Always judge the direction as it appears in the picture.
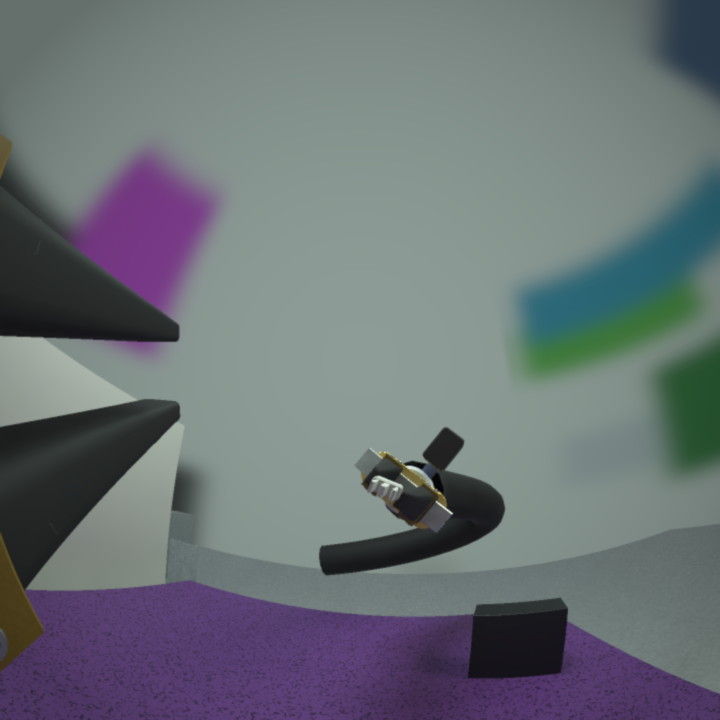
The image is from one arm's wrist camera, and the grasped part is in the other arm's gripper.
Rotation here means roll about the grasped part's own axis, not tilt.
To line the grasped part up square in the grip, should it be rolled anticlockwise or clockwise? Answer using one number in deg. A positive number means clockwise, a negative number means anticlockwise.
17
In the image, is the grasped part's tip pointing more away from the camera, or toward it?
toward
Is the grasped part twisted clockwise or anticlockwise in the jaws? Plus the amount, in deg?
17° anticlockwise
